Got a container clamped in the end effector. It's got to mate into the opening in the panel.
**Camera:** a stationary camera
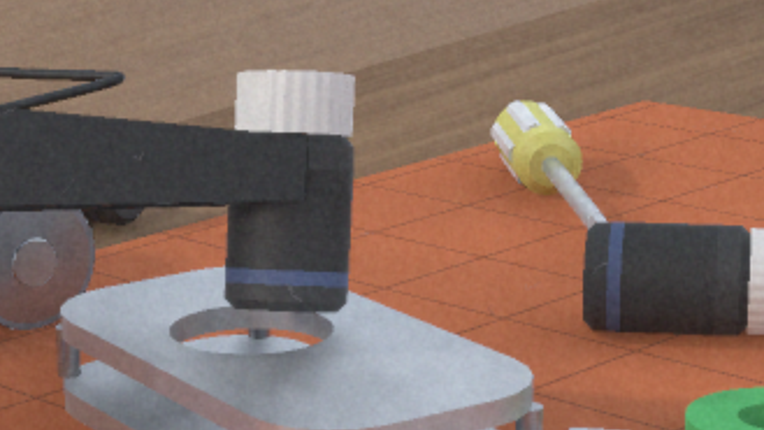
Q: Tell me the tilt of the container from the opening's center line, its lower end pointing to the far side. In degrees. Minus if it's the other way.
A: -16
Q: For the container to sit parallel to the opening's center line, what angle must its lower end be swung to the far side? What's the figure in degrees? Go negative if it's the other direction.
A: 16
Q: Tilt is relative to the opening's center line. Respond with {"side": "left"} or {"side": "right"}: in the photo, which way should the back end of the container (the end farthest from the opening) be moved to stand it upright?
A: {"side": "left"}
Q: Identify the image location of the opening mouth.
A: (251, 328)
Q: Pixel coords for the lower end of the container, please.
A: (285, 310)
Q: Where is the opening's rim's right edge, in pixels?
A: (333, 327)
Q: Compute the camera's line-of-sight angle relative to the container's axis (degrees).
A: 89°
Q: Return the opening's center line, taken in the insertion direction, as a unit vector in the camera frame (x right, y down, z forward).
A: [0.05, 0.95, 0.31]
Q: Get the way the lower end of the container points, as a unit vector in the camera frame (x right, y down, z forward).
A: [-0.04, 1.00, 0.05]
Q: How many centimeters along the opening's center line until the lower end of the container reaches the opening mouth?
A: 0.43 cm
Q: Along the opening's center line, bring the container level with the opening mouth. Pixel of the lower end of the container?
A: (285, 330)
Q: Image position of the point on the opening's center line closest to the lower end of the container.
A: (250, 308)
